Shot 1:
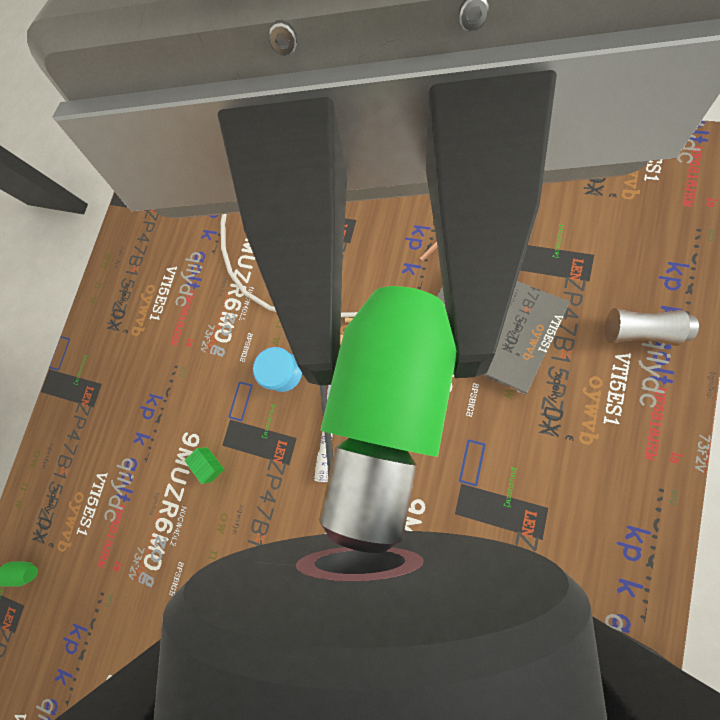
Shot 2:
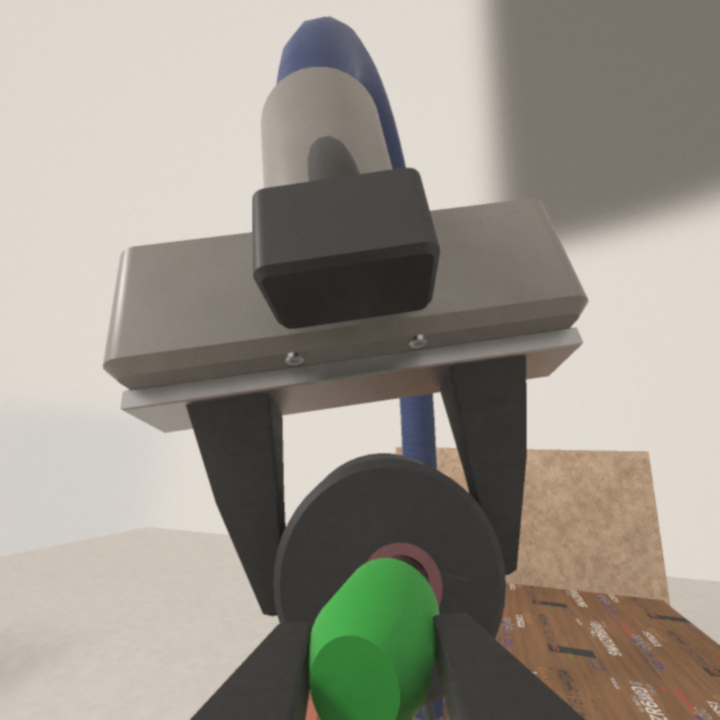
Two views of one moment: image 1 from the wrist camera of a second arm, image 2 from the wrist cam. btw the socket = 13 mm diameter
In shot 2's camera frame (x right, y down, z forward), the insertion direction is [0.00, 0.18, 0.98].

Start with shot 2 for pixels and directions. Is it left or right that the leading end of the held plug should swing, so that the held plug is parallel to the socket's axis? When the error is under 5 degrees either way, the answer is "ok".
left
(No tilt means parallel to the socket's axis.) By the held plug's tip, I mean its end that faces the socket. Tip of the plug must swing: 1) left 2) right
1
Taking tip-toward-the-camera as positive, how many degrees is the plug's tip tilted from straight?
-4.4 degrees
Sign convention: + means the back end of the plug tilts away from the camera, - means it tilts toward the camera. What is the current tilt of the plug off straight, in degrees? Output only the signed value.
-4.4
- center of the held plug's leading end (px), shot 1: x=357, y=541
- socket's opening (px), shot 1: x=360, y=560
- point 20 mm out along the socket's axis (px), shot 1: x=357, y=421
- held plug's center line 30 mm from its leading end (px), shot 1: x=400, y=340
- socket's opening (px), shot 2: x=400, y=586
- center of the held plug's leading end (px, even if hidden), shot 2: x=401, y=584
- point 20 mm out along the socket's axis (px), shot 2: x=410, y=633
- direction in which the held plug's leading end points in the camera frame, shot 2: [0.24, 0.20, 0.95]
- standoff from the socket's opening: 3 mm
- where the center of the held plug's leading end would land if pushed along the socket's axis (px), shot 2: x=400, y=579
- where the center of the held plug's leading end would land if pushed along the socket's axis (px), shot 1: x=358, y=563
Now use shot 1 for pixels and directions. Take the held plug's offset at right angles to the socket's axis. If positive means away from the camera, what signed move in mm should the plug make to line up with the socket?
+1 mm
